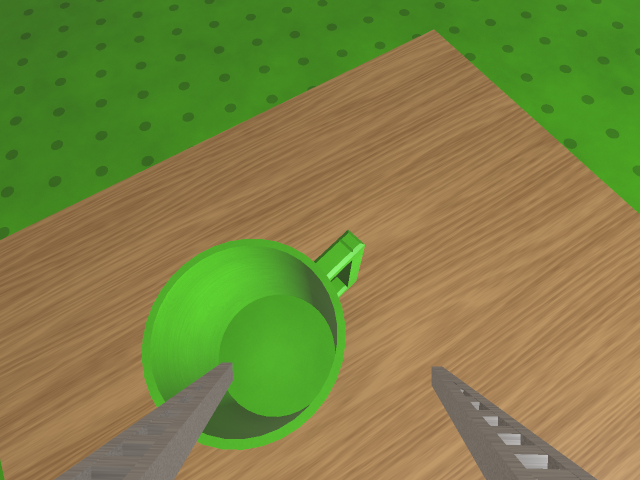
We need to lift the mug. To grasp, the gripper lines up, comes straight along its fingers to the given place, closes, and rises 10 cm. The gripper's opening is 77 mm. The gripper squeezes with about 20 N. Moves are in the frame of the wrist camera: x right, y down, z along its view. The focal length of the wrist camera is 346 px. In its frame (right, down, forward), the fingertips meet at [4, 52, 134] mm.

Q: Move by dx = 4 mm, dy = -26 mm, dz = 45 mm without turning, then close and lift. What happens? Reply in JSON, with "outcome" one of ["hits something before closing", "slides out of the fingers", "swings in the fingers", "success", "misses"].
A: {"outcome": "success"}

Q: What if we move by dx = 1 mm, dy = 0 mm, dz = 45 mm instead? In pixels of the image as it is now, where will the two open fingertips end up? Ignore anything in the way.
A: [255, 338] and [404, 341]

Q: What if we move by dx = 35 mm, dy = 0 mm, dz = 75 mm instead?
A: [321, 324] and [449, 326]

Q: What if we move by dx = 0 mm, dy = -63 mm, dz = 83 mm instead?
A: [265, 222] and [388, 223]

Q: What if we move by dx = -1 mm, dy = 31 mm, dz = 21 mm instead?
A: [241, 423] and [413, 427]
